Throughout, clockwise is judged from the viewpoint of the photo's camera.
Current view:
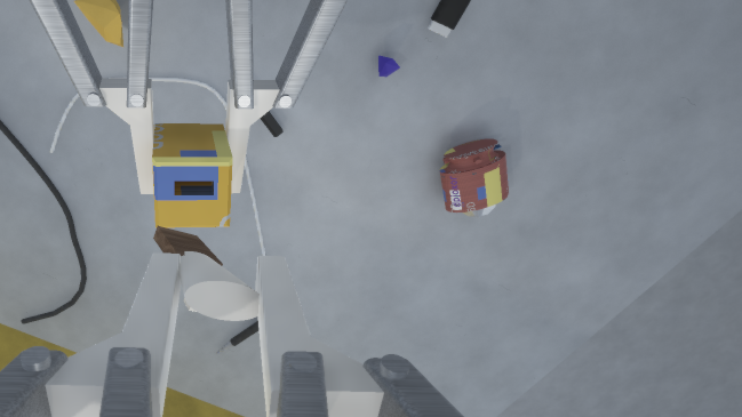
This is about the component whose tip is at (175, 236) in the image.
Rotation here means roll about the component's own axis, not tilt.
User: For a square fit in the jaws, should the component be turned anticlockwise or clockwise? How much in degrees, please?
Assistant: anticlockwise, 19°
